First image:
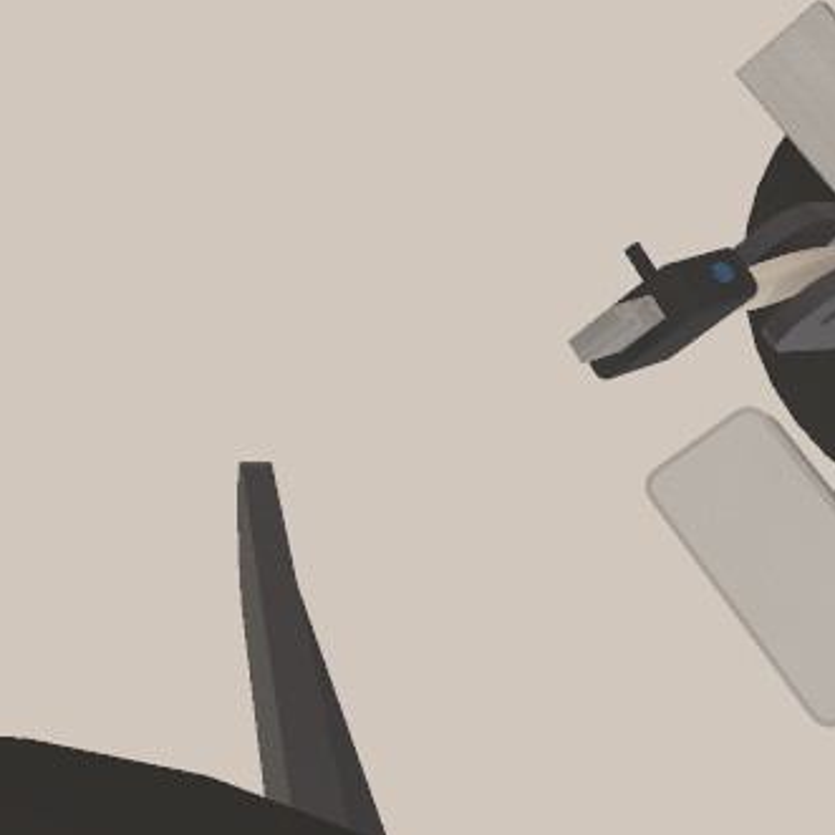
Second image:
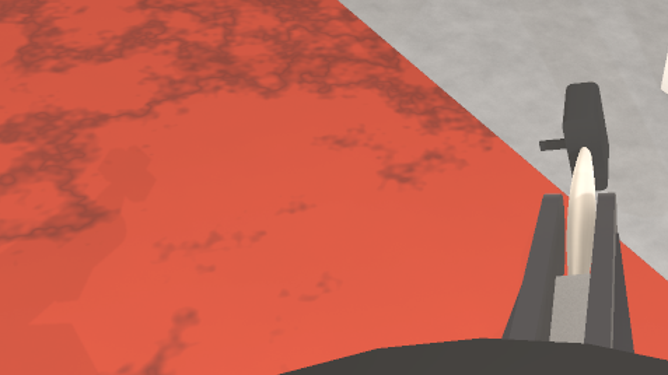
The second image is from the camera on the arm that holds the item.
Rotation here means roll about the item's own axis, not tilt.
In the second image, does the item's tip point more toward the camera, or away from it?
Away
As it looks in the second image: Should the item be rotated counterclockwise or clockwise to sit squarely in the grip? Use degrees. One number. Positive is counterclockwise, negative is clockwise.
-6
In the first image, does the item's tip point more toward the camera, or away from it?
Toward
